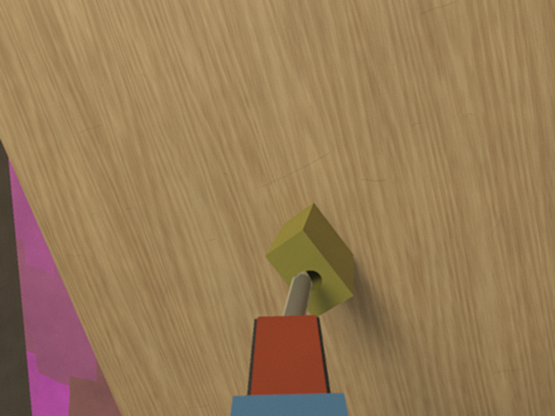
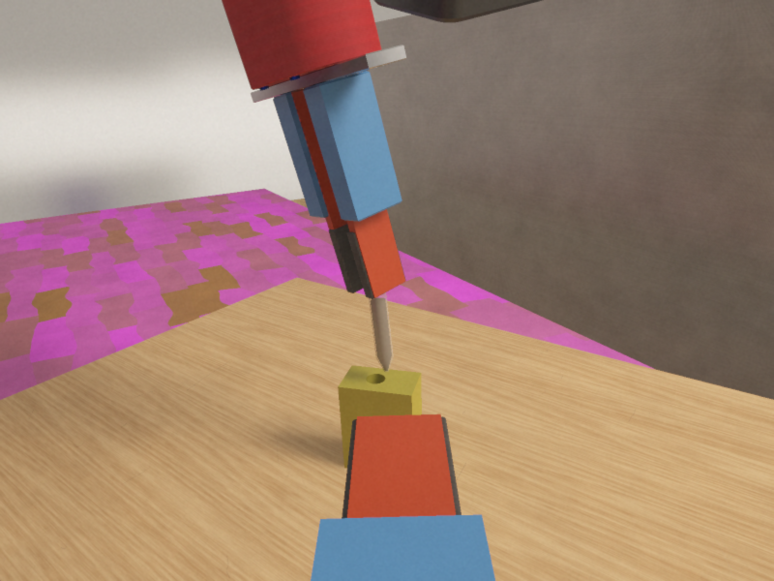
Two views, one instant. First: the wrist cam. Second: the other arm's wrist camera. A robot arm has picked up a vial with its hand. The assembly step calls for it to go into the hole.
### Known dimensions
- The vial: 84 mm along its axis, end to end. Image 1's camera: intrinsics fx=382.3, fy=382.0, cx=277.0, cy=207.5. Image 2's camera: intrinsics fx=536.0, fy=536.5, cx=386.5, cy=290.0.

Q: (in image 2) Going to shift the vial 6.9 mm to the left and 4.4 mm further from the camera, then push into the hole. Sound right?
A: No. Swing the vial's tail end 4° to the right and 6° nearer to the camera, pivoting on its leading end. Then make that move, and slide it straight in.
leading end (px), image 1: (304, 273)
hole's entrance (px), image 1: (311, 280)
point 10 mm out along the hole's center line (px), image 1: (309, 288)
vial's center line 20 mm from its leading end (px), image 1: (299, 294)
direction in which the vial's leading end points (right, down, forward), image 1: [0.18, -0.37, 0.91]
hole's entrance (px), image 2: (375, 378)
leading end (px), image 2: (386, 371)
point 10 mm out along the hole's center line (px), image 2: (375, 364)
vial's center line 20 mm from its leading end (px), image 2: (382, 341)
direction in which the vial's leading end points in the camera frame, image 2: [0.11, 0.96, 0.27]
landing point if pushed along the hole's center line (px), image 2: (386, 381)
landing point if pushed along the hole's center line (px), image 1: (305, 267)
